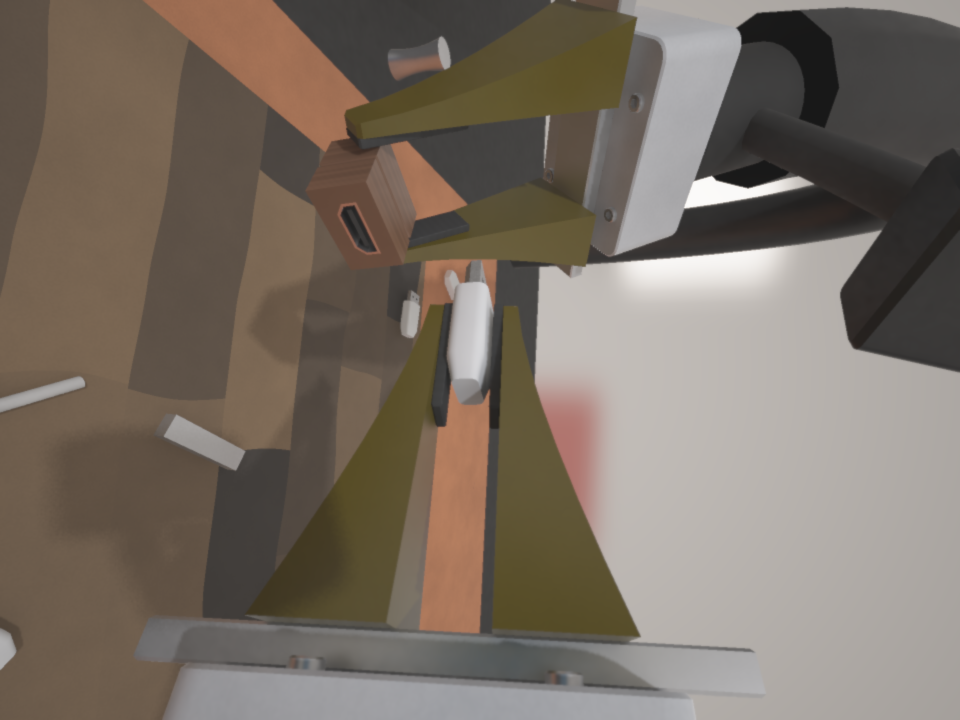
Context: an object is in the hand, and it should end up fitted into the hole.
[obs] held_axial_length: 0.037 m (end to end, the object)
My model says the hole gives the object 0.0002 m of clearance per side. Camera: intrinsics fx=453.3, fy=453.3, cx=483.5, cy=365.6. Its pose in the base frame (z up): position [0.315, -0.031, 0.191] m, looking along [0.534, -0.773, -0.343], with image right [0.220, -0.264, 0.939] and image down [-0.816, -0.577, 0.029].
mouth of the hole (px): (357, 230)
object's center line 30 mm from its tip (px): (470, 368)

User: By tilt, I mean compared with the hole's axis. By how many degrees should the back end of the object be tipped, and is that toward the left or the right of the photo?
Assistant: 2°, toward the left.

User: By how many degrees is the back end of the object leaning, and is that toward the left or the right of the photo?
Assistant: 2°, toward the right.
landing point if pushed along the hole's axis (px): (477, 276)
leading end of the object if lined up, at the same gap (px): (356, 232)

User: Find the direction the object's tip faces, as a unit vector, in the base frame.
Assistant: [0.98, 0.01, -0.17]

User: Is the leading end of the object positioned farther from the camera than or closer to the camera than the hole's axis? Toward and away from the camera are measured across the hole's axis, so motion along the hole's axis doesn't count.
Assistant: farther
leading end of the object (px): (477, 279)
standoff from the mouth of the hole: 1 mm

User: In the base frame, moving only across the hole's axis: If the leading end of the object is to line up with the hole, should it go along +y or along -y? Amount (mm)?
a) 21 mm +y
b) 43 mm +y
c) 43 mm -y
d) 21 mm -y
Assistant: a

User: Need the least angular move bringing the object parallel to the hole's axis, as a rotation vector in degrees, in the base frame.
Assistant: [0, -2, -1]
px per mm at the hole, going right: 4.1
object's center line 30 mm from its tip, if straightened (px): (466, 367)

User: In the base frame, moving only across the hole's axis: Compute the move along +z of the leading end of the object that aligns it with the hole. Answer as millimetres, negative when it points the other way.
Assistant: -26

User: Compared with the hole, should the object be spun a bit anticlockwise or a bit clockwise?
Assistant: anticlockwise
